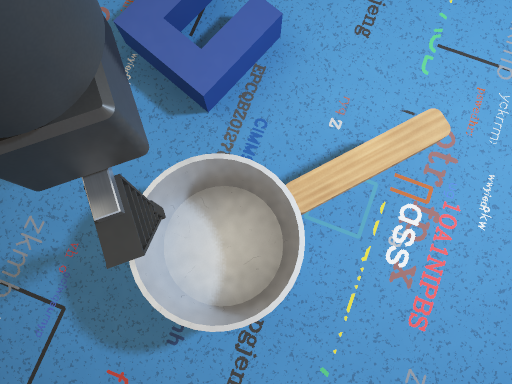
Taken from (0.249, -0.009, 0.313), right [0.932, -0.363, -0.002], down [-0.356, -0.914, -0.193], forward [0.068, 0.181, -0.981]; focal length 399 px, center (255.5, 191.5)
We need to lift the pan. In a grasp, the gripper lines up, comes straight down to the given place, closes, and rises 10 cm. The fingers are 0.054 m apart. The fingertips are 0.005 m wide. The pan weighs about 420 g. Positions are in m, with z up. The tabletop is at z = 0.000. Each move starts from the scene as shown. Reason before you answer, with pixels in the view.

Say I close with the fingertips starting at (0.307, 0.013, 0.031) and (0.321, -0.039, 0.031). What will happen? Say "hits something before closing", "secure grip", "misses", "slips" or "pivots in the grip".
Open fingertips: (320, 211) and (369, 272)
Their height above the table: 0.031 m
Way in: a finger hits the pan at (323, 194).
Answer: hits something before closing

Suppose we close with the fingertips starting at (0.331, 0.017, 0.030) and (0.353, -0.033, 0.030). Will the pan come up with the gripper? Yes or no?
Open fingertips: (349, 194) and (407, 247)
Their height above the table: 0.030 m
Way in: a finger hits the pan at (354, 176).
Answer: No
